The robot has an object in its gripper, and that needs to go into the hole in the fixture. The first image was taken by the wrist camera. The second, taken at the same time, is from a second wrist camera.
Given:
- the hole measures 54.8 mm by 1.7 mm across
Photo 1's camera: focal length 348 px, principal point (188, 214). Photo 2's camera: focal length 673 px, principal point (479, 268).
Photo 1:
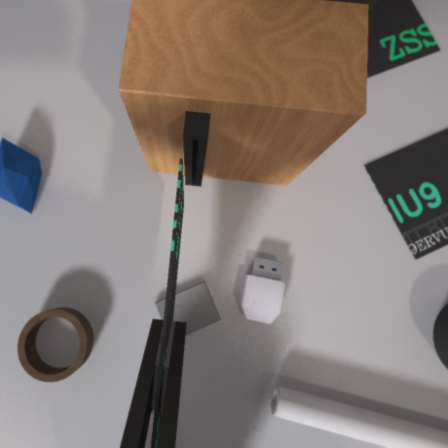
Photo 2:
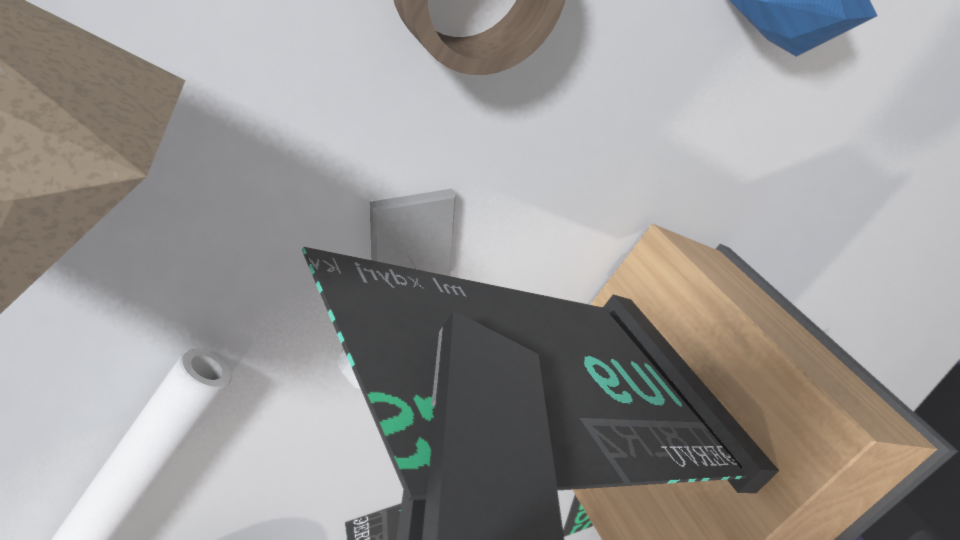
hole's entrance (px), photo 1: (194, 166)
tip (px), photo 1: (182, 185)
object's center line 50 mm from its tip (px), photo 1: (169, 322)
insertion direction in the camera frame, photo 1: [0.11, -0.98, 0.17]
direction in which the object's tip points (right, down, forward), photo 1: [0.09, -0.97, 0.22]
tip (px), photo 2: (666, 383)
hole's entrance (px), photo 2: (667, 382)
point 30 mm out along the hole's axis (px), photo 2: (588, 368)
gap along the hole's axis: 9 mm
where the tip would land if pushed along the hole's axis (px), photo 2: (689, 387)
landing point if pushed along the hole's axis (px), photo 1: (185, 161)
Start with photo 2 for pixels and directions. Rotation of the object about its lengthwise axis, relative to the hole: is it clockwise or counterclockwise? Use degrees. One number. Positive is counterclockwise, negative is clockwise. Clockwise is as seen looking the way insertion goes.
0
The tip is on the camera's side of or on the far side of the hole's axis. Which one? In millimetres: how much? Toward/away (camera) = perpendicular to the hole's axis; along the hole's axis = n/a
camera's side, 6 mm
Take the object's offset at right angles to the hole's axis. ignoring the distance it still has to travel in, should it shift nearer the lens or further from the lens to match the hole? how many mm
further from the lens, 6 mm
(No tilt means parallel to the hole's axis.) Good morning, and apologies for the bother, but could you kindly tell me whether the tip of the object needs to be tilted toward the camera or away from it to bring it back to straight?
Toward
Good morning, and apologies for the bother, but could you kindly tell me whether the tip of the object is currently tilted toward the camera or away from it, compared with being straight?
Away
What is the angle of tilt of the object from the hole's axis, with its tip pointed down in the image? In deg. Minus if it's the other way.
-2
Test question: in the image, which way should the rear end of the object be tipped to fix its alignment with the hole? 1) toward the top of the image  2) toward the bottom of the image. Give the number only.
1
